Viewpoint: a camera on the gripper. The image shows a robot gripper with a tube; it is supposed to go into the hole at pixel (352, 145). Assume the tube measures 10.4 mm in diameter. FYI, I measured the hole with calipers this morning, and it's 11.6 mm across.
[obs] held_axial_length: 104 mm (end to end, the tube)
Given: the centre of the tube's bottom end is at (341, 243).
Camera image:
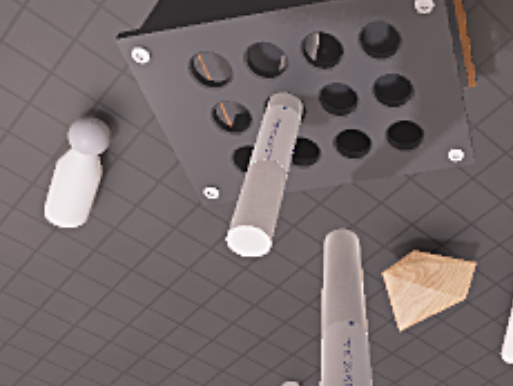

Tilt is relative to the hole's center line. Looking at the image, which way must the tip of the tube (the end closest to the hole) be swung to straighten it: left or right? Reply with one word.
right
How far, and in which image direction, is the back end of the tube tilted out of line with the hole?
4° to the right
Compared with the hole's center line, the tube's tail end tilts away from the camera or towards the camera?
Towards
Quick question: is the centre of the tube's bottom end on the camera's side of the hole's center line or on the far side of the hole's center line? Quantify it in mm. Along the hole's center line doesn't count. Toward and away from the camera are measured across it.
Far side, 13.2 mm
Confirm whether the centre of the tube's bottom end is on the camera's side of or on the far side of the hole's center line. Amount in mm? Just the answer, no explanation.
Far side, 13.2 mm
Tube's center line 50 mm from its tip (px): (344, 336)
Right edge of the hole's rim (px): (371, 147)
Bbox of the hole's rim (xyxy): [334, 130, 371, 159]
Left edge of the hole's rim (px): (334, 142)
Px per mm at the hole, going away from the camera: 2.5
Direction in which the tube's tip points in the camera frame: [-0.14, -0.36, 0.92]
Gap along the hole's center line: 31.0 mm
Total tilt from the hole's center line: 20 degrees
